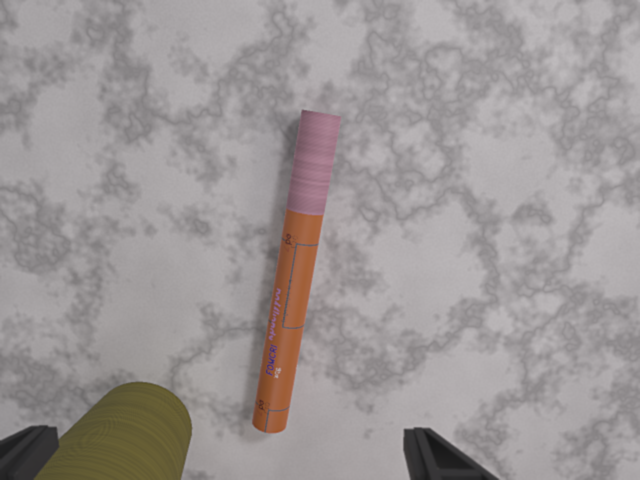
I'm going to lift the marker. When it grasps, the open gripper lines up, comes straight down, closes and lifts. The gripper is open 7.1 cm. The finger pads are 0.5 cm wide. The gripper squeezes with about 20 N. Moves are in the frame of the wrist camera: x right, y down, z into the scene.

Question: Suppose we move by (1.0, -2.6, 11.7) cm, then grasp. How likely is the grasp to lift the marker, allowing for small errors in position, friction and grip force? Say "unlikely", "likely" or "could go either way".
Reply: could go either way

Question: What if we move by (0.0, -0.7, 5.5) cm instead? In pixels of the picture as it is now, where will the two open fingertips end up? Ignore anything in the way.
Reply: (145, 347) and (375, 348)
